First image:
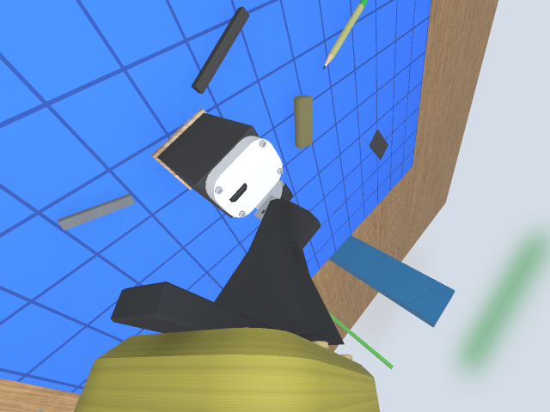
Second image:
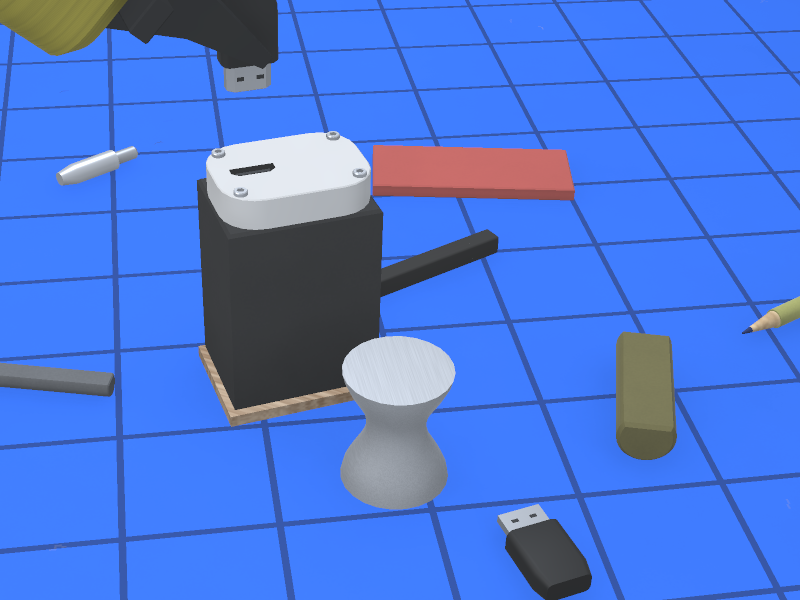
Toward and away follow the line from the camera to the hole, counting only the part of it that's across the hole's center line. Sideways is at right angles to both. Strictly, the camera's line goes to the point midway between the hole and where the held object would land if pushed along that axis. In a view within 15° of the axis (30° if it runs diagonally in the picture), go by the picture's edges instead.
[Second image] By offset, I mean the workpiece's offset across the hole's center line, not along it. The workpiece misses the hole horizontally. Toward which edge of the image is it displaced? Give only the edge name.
left

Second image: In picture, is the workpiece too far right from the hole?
No

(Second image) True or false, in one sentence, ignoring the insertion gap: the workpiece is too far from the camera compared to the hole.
True, it is too far from the camera.

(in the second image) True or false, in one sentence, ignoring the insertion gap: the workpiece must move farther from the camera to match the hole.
False, it must not move farther from the camera.

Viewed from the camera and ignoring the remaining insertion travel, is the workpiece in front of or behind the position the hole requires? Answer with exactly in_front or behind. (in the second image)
behind
